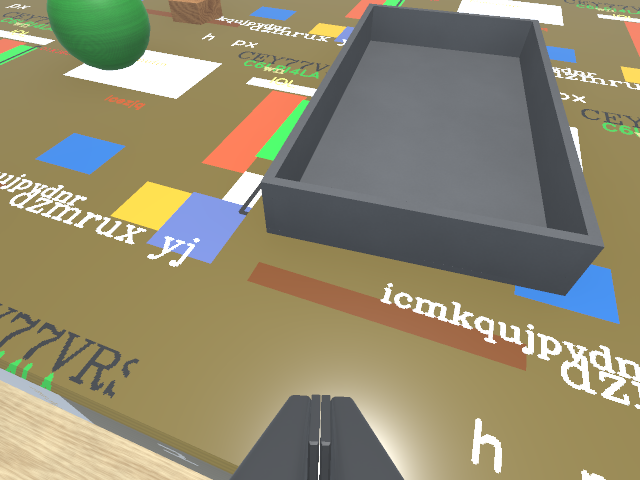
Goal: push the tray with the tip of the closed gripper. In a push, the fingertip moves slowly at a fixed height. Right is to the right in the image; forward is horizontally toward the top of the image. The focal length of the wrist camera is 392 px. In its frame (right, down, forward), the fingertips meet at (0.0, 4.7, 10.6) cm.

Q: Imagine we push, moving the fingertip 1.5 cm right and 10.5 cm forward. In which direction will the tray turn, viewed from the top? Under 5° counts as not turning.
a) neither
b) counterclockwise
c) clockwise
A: c

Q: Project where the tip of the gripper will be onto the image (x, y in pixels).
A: (353, 173)

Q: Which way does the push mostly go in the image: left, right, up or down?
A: up

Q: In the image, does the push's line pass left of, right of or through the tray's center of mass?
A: Left of it

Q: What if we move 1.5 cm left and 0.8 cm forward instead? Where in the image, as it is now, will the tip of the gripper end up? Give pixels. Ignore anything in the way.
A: (267, 383)

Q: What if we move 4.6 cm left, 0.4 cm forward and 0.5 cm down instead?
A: (157, 405)

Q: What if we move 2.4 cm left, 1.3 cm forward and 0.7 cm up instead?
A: (235, 355)

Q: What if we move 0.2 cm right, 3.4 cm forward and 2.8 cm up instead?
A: (329, 248)
